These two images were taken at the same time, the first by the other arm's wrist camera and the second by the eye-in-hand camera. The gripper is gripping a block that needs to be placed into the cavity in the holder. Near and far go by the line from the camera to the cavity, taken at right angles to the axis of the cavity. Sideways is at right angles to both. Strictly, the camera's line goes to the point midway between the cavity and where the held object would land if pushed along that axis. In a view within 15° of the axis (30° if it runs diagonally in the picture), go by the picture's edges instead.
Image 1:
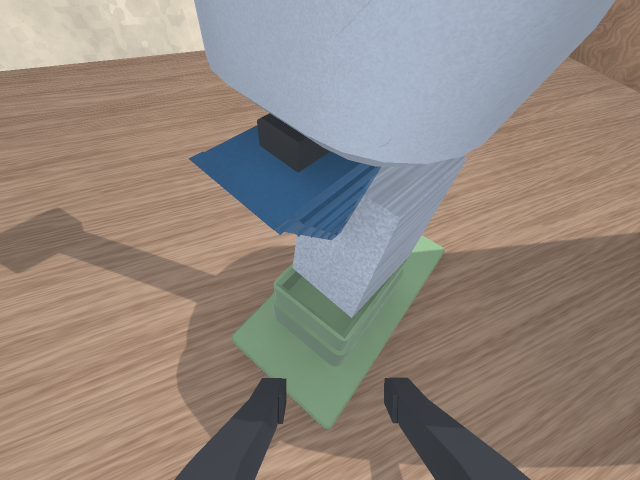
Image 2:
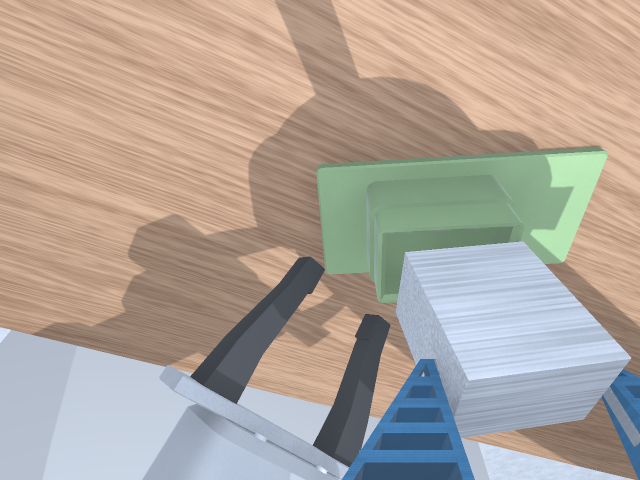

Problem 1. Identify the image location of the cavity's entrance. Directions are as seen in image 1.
[344, 268]

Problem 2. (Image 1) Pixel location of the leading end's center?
[354, 261]

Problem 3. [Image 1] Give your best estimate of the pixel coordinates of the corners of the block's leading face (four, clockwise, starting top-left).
[292, 268], [356, 219], [409, 255], [351, 318]

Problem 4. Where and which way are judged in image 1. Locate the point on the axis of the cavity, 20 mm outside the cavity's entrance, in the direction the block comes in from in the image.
[350, 245]

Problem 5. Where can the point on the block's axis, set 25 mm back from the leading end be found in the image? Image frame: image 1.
[368, 224]

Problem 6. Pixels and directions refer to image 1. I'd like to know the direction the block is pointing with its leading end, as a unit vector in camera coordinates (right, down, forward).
[-0.15, 0.67, 0.73]

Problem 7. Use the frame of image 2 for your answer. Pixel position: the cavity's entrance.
[445, 266]

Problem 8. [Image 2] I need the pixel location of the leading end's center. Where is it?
[456, 277]

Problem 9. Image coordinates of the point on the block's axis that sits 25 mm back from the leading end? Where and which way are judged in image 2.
[483, 322]

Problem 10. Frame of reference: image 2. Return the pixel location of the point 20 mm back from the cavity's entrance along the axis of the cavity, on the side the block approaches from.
[458, 299]

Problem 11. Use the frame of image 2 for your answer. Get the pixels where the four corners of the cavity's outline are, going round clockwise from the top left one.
[387, 236], [515, 229], [496, 292], [384, 297]

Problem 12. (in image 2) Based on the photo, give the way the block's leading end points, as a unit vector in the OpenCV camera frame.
[-0.14, -0.59, 0.80]

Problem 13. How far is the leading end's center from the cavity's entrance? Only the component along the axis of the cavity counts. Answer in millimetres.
5.1 mm

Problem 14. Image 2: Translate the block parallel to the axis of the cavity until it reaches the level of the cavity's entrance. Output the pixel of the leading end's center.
[453, 270]

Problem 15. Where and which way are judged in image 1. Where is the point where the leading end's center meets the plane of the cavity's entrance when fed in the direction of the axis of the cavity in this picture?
[352, 266]

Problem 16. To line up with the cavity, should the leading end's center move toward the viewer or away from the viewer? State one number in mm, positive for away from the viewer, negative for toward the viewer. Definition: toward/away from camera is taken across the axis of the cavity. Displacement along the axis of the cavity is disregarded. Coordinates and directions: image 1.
-2.5

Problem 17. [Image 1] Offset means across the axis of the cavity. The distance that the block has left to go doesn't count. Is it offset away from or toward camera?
Away

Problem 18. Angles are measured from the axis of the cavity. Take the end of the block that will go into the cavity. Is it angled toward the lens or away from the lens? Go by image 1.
Toward the lens

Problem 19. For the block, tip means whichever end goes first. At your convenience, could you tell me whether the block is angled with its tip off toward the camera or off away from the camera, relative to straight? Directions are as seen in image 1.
Toward

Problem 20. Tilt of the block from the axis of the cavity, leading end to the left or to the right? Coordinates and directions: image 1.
left

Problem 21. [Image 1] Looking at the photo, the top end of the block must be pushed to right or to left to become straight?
left

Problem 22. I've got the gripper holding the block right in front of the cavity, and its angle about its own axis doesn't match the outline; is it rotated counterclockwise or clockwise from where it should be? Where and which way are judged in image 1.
It's rotated 4° clockwise from where it should be.

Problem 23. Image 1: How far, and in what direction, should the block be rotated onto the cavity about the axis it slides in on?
4 degrees counterclockwise

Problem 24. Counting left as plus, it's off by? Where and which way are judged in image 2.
-2.5 mm

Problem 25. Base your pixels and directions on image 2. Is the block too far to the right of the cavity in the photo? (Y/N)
Y
